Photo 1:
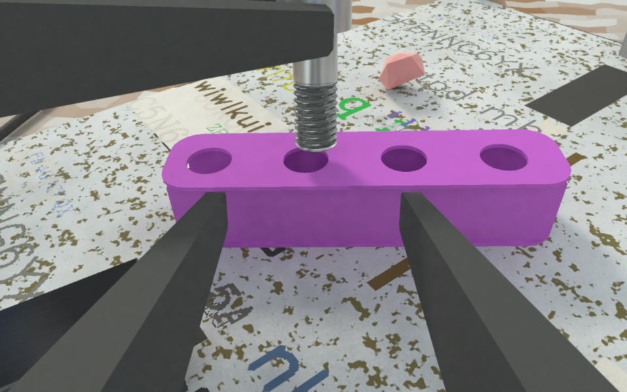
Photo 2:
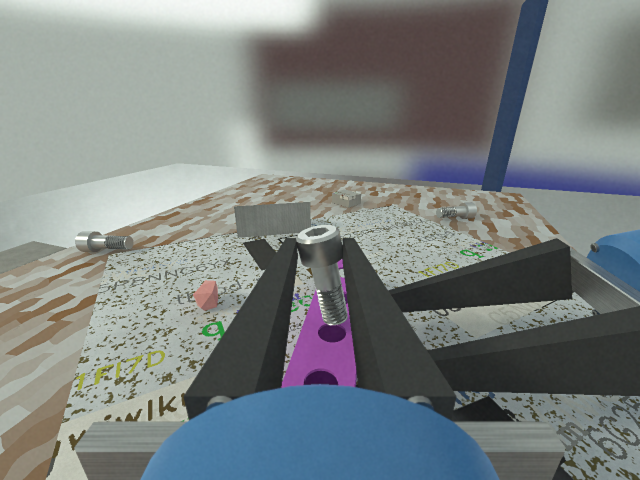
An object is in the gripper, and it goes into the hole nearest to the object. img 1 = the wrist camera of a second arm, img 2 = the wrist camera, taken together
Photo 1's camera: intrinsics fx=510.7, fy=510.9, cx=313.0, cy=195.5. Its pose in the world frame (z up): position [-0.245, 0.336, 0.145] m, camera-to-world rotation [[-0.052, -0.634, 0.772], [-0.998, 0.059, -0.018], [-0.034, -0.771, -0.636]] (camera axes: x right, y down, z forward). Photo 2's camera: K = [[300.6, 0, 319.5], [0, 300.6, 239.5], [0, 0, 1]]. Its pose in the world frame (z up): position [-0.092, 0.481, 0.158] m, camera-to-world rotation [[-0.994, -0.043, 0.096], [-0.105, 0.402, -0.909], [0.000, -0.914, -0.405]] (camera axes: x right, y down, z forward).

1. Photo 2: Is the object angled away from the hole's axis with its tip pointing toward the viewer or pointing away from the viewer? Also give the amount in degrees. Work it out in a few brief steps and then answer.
If it were straight, the object would be seen about 52° from end-on
It's seen about 55° from end-on
Its top leans 55 - 52 = 3° away from the viewer, so its tip points toward the viewer
Final answer: 3° toward

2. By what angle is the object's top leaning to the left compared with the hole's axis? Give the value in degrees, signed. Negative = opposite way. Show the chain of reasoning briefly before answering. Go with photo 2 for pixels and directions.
Tip at (335, 318)
50 mm back along its center line: (319, 244)
If it were straight, that would be at (337, 244)
The difference has a component of 18.0 px to the left
At about 1.8 px/mm, that's 18.0 / 1.8 = 10.0 mm
Its top leans asin(10.0 / 50) = 12° that way, so its tip points to the right
Final answer: 12

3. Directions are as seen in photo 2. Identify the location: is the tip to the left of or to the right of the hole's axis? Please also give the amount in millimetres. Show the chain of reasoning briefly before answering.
Tip at (335, 318), hole at (332, 332)
Gap along the axis ≈ 7.7 mm
Pushed straight in, it lands at (335, 328)
Its miss has a component of 3.3 px to the right
Scale that way ≈ 1.61 px/mm
Offset = 3.3 / 1.61 = 2.0 mm
Final answer: 2.0 mm right

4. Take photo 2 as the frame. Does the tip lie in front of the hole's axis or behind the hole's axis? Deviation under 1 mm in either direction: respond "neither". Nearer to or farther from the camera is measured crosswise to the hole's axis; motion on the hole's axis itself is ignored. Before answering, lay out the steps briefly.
Photo 2: tip at (335, 318), hole at (332, 332)
Photo 1: tip at (316, 144), hole at (305, 159)
Let g be the gap along the axis, d the offset away from photo 2's camera, and s the offset to the right in photo 2
s ≈ 2.0 mm
In photo 2 it looks 8.4 mm out along the axis: 0.76 g + 0.65 d = 8.4
In photo 1 it looks 4.1 mm across the axis (right is positive): 1.0 d + 0.06 s = 4.1
Solving: g = 7.6 mm, d = 4.0 mm
Final answer: Behind
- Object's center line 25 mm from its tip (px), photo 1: (315, 77)
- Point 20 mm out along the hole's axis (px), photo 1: (303, 113)
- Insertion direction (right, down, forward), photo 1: [0.03, 0.77, 0.64]
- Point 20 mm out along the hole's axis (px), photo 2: (332, 305)
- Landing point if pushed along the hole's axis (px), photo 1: (316, 161)

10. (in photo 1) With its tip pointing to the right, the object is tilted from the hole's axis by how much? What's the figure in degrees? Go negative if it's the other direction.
-1

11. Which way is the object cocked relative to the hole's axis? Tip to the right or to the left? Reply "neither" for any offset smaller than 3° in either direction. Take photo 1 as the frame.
neither
